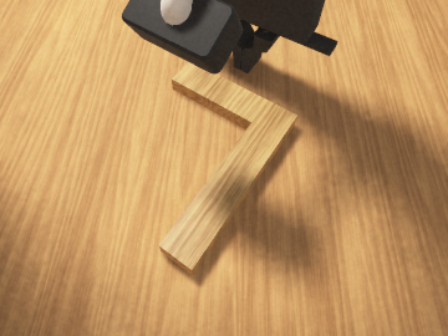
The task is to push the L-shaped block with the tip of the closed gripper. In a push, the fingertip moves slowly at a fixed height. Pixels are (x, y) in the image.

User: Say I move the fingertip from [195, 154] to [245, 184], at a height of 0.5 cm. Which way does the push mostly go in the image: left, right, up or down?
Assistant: right

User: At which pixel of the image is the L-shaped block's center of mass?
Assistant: [228, 144]

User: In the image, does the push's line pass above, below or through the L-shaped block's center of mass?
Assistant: Below it

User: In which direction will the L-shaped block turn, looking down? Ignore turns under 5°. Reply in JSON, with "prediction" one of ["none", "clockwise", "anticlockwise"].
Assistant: {"prediction": "anticlockwise"}
